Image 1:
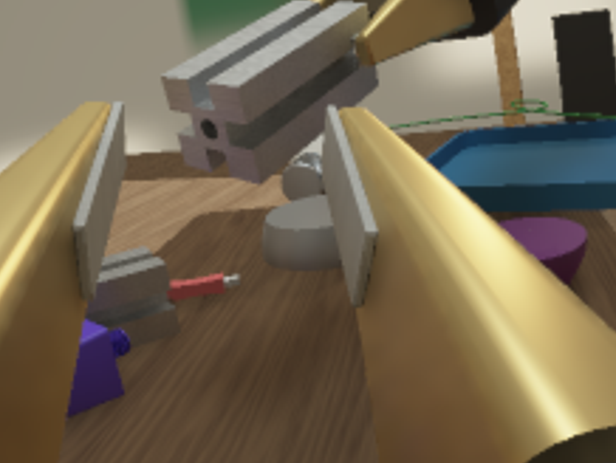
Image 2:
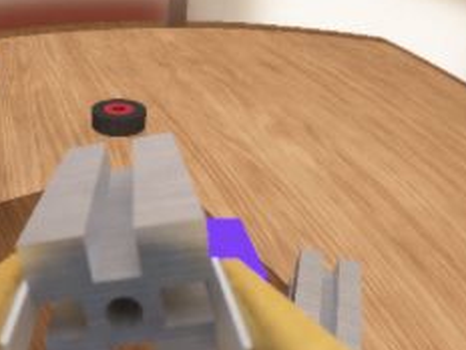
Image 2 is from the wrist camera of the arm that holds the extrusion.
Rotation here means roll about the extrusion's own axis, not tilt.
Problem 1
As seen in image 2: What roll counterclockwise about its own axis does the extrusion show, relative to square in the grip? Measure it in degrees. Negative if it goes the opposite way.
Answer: +11
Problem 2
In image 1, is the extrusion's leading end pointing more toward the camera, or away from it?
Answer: toward
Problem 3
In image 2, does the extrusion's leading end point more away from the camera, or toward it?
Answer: away
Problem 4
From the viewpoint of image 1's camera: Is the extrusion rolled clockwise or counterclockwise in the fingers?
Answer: clockwise
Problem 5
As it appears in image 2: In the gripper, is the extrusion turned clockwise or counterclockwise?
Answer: counterclockwise
